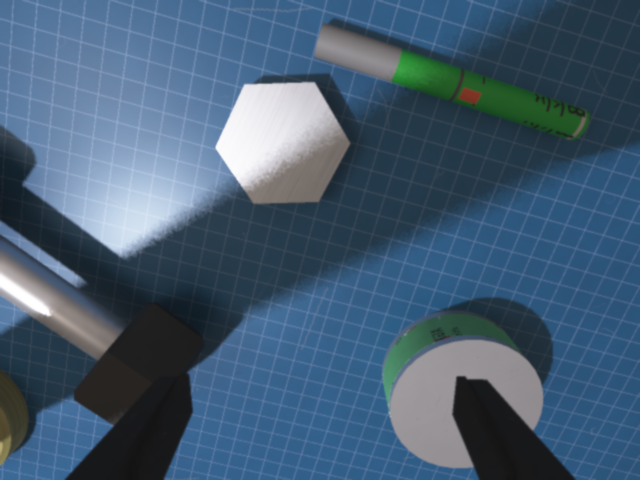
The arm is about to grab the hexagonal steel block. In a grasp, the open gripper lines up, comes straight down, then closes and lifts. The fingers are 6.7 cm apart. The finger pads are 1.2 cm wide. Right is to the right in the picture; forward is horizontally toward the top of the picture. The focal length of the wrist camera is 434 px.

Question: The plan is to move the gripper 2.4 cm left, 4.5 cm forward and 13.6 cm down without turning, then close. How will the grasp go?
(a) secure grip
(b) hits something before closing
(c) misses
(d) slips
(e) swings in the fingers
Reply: b
